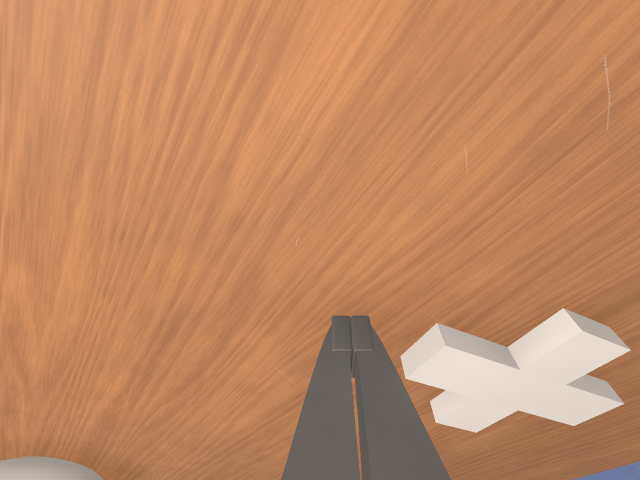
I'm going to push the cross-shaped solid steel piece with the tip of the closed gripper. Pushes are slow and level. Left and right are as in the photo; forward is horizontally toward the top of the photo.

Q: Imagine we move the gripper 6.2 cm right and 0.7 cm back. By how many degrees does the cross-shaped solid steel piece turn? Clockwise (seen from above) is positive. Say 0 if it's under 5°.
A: 14
